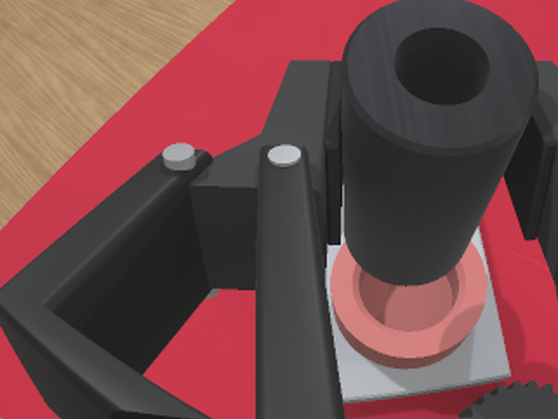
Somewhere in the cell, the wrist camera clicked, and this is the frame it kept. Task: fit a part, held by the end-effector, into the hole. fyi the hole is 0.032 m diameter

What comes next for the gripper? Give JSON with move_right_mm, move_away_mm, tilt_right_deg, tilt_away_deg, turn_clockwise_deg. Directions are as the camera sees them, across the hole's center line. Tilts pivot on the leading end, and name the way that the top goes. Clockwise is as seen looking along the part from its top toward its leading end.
{"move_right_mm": 3.9, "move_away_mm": 1.0, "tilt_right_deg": -1, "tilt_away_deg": 2, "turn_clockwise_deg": 0}
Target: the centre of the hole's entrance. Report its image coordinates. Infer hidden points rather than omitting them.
(409, 281)
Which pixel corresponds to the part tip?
(407, 226)
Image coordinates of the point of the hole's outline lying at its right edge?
(459, 291)
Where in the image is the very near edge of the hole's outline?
(399, 329)
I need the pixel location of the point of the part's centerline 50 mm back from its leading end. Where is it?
(430, 120)
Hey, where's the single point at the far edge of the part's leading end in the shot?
(418, 171)
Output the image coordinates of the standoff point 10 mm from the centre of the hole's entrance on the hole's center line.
(412, 271)
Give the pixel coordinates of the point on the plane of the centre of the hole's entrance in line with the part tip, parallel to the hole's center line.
(396, 282)
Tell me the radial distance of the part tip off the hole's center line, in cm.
0.40 cm
